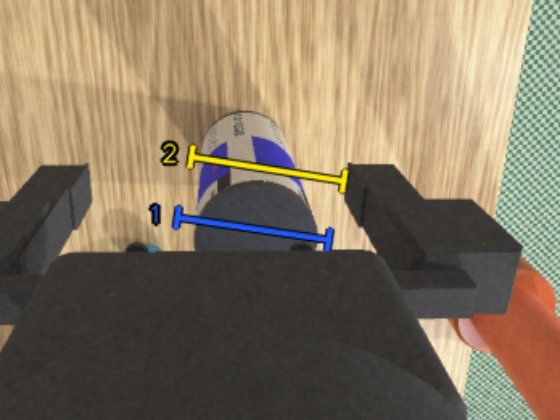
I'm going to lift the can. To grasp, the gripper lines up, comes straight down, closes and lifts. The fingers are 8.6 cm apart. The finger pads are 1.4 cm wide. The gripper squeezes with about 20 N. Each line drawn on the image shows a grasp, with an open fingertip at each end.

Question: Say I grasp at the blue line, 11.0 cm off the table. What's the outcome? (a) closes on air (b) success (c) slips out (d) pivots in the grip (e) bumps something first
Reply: b
